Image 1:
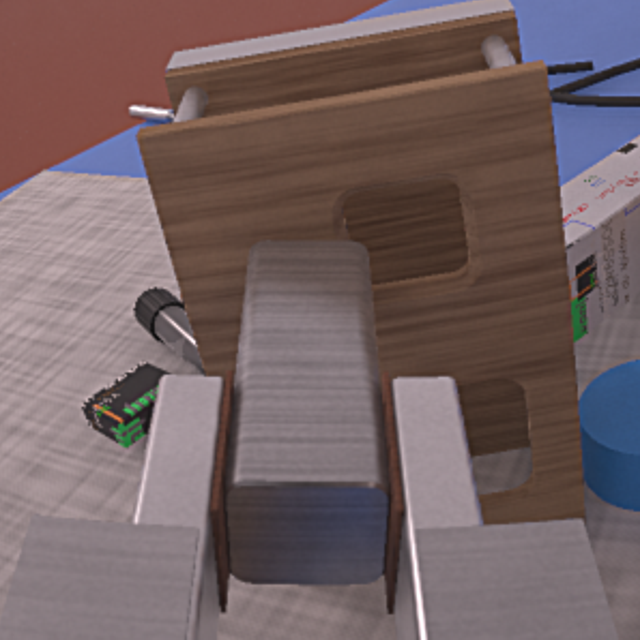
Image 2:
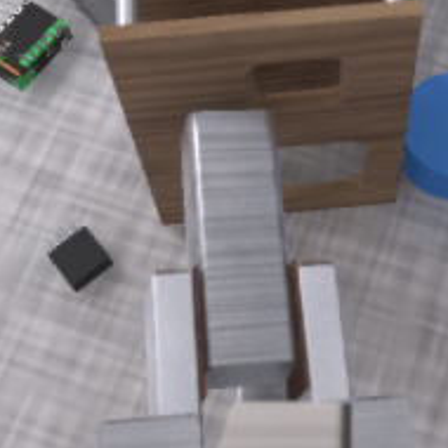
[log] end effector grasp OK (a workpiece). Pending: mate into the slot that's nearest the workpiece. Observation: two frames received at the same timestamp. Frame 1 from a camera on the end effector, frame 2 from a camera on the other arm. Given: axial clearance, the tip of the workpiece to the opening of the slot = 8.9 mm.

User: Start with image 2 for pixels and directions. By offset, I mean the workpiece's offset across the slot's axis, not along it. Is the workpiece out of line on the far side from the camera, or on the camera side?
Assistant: On the far side from the camera, 1.6 mm.
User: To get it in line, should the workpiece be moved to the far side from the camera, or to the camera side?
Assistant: To the camera side, 1.6 mm.
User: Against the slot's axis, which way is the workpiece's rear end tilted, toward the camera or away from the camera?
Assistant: Away
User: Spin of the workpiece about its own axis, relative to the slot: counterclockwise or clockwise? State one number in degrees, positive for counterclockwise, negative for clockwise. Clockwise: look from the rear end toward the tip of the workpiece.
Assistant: -11
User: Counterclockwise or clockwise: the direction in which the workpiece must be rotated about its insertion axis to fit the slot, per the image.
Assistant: counterclockwise
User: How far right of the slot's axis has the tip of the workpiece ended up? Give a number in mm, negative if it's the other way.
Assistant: -18.5
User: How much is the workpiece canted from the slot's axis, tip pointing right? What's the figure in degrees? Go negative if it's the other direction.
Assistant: -1
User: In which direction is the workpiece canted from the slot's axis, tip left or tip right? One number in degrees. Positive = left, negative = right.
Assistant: 1
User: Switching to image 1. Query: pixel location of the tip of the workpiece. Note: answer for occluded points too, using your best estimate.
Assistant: (308, 288)
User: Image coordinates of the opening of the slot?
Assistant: (408, 241)
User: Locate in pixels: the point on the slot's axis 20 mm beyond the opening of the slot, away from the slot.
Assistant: (415, 300)
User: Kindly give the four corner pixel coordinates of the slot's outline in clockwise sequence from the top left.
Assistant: (339, 200), (458, 179), (473, 280), (359, 299)
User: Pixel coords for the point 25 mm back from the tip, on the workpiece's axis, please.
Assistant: (307, 376)
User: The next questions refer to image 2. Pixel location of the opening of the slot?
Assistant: (299, 85)
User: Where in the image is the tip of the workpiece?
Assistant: (226, 127)
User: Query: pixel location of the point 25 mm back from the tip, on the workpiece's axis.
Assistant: (234, 225)
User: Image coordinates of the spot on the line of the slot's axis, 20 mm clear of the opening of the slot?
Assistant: (306, 159)
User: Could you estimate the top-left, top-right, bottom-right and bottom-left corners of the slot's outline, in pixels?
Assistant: (252, 68), (343, 60), (342, 101), (257, 109)
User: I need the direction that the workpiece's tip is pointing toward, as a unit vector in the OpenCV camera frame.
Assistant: [-0.13, -0.86, 0.50]
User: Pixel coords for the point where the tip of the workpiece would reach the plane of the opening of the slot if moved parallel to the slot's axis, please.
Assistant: (224, 94)
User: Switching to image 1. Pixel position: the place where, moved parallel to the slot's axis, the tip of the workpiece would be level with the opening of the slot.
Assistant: (309, 263)
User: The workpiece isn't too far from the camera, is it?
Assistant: Yes, it is.
